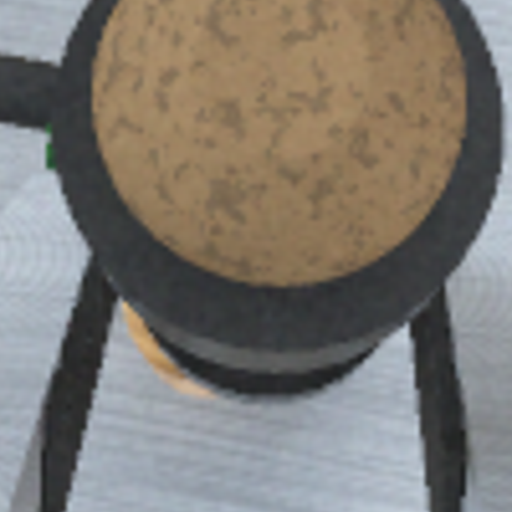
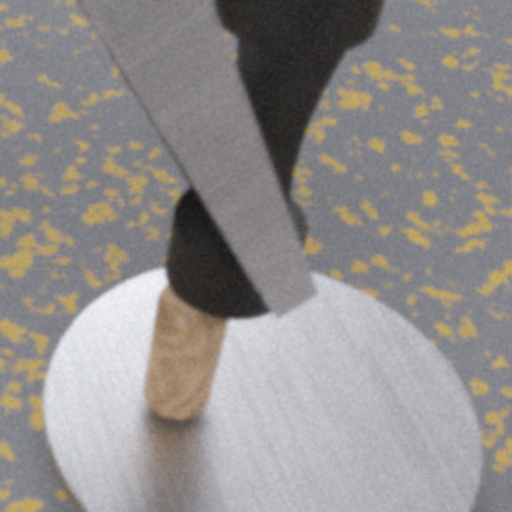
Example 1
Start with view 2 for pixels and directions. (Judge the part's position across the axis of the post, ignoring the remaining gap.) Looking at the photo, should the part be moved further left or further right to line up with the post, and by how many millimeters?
Further left, 4.4 mm

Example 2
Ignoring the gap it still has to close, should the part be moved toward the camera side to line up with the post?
No
